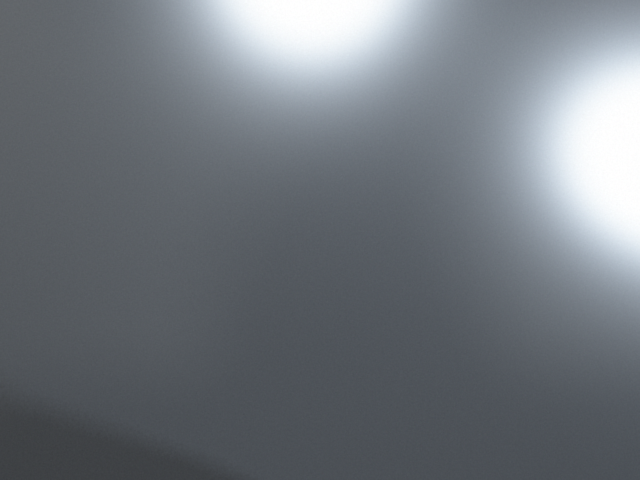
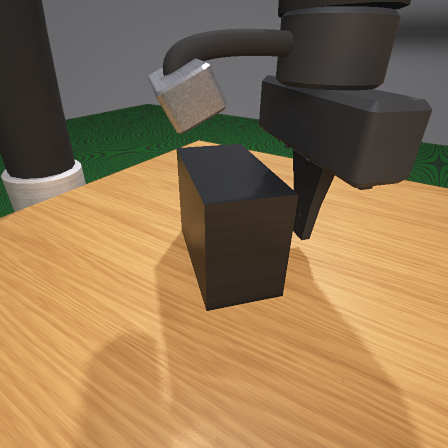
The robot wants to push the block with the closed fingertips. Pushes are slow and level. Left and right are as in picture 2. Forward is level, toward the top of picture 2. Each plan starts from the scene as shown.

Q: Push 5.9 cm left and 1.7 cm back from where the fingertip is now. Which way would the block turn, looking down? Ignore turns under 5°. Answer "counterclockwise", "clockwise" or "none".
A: none

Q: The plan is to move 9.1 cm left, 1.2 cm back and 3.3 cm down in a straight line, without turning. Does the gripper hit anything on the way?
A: Yes

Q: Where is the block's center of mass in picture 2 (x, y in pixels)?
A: (225, 216)

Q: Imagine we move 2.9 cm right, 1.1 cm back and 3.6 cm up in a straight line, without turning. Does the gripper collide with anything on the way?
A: No

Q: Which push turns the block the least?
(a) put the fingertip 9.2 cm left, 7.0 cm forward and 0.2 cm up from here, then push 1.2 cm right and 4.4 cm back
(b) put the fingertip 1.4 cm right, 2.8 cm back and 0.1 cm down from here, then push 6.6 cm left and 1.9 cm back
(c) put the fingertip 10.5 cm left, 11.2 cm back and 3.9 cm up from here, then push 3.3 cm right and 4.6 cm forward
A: (a)

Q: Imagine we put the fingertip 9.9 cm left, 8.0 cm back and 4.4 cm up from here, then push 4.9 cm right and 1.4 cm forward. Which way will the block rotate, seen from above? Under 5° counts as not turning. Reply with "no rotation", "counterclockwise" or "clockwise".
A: counterclockwise

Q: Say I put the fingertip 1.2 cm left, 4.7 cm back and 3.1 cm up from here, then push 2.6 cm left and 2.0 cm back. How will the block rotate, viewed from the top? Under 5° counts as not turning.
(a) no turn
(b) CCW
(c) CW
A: c

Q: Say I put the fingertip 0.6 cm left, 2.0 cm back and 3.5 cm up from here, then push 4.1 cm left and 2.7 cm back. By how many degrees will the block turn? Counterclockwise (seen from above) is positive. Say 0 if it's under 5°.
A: -19

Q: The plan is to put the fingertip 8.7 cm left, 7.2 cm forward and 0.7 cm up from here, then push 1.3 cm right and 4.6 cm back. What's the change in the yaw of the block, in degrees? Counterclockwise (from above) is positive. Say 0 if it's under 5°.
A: 0

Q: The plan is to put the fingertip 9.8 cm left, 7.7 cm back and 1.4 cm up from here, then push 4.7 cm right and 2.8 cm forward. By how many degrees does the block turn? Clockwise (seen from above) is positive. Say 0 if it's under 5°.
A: -31
